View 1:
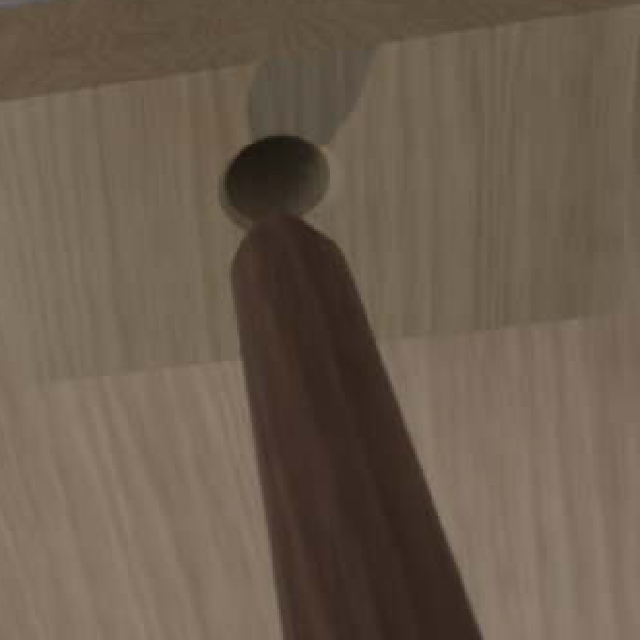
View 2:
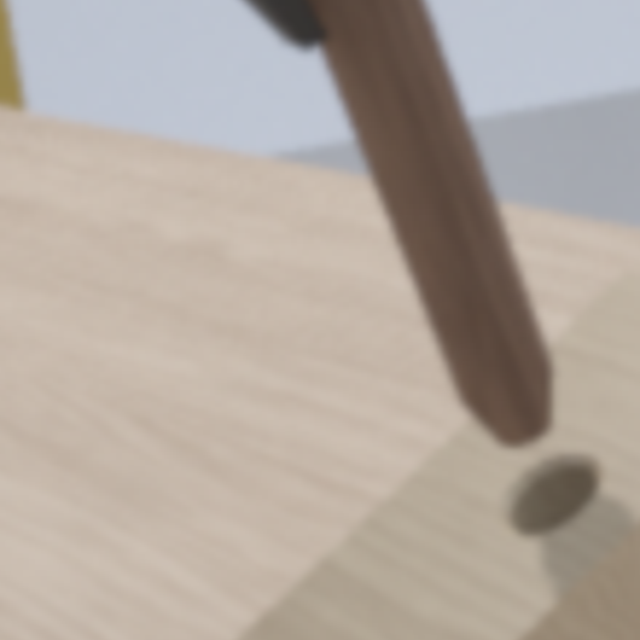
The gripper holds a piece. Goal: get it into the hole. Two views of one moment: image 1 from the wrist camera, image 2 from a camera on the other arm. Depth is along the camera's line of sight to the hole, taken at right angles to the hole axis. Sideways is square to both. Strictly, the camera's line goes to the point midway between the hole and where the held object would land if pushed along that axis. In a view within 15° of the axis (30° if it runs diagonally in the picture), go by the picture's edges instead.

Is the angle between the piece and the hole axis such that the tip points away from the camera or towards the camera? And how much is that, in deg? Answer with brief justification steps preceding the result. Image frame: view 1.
Tip at (280, 241)
50 mm back along its center line: (334, 457)
If it were straight, that would be at (402, 486)
The difference has a component of 45.2 px towards the camera
At about 6.45 px/mm, that's 45.2 / 6.45 = 7.0 mm
Its rear end leans asin(7.0 / 50) = 8° that way, so its tip points away from the camera
Final answer: Away, 8 degrees

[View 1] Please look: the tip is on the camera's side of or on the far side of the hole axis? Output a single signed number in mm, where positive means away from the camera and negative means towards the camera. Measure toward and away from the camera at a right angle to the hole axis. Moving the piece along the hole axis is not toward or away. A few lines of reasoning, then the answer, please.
View 1: tip at (280, 241), hole at (279, 185)
View 2: tip at (523, 429), hole at (549, 494)
Let g be the gap along the axis, d the offset away from view 1's camera, and s the offset to the right in view 1
s ≈ -4.2 mm
In view 1 it looks 8.1 mm out along the axis: 0.58 g + 0.82 d + 0.02 s = 8.1
In view 2 it looks 12.2 mm out along the axis: 0.83 g + 0.43 d - 0.35 s = 12.2
Solving: g = 12.2 mm, d = 1.3 mm
Final answer: 1.3

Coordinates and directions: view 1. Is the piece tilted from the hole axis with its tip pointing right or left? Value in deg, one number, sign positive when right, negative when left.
6
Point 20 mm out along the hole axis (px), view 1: (316, 252)
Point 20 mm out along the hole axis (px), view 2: (497, 413)
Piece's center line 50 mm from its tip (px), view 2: (431, 183)
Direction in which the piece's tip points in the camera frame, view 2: [0.27, 0.69, 0.67]
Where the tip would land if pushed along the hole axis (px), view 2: (554, 477)
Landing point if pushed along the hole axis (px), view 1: (260, 200)

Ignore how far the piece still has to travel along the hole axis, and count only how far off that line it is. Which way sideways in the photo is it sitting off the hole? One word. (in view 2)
right

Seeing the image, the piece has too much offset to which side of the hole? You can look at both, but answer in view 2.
The right
